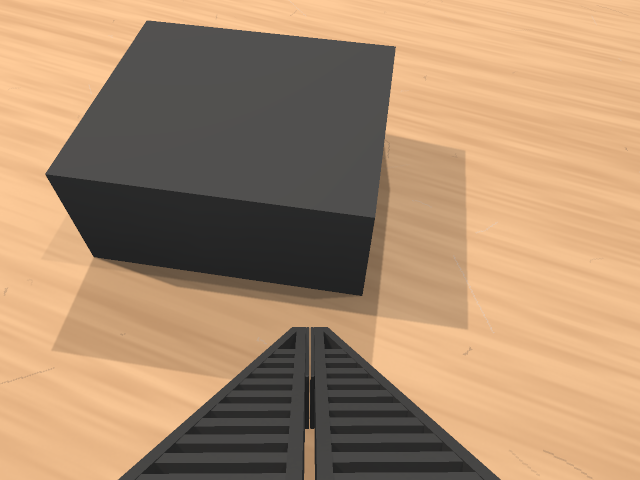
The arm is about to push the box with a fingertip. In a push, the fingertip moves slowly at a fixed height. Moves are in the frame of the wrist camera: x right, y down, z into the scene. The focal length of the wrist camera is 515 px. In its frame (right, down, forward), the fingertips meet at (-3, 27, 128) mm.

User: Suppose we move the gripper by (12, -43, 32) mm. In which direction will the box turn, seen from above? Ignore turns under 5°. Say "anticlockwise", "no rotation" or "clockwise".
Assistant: anticlockwise

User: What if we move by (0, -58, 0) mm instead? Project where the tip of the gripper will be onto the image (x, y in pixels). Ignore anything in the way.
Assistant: (309, 116)

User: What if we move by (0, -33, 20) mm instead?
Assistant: (311, 220)
